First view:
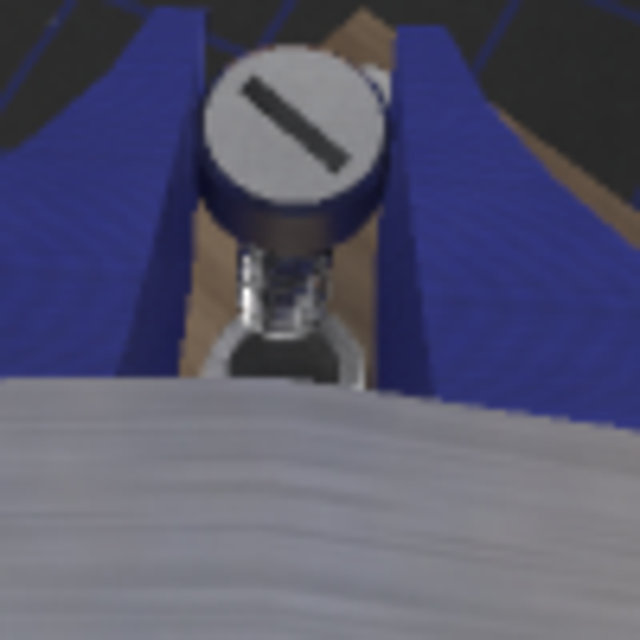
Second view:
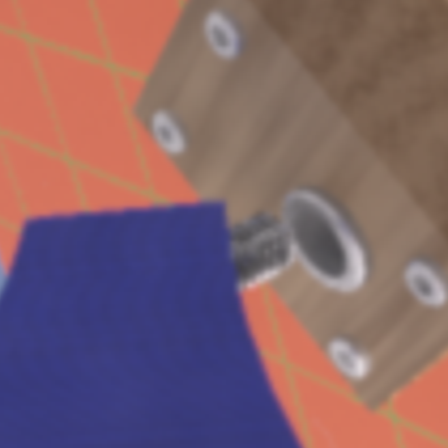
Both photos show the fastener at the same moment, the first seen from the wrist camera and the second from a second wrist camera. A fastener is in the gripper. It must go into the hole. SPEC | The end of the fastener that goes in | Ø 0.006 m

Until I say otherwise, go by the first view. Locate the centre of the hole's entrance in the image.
(282, 372)
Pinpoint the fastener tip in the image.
(281, 301)
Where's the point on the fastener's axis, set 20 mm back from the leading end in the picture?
(292, 148)
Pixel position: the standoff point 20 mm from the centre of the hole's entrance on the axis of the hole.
(246, 225)
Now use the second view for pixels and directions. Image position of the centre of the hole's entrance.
(319, 243)
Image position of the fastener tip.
(274, 239)
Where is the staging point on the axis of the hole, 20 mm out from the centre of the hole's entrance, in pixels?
(153, 357)
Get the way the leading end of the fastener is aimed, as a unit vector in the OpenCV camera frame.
[0.78, -0.38, 0.49]
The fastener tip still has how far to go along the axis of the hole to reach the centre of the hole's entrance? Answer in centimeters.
0.19 cm
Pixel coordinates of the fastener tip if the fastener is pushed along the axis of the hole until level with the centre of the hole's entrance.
(288, 229)
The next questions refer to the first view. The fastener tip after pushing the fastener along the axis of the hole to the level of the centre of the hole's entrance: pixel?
(284, 314)
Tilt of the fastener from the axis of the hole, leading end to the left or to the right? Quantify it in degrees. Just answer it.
left, 8 degrees
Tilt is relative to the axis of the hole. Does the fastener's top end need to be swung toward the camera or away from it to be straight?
The top end needs to be swung away from the camera.
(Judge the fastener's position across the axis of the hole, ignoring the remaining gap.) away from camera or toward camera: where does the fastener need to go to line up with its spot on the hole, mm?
toward camera, 4.1 mm
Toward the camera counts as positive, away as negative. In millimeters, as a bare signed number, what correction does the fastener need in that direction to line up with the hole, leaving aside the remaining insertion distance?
4.1
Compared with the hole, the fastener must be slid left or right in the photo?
Left
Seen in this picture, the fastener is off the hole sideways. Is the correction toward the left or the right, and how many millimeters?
Toward the left, 1.0 mm
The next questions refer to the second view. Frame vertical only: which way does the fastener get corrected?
Toward the bottom
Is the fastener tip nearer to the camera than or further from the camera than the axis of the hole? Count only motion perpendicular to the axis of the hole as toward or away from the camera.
further
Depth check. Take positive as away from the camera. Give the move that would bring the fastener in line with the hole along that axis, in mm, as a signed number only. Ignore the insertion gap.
-3.2
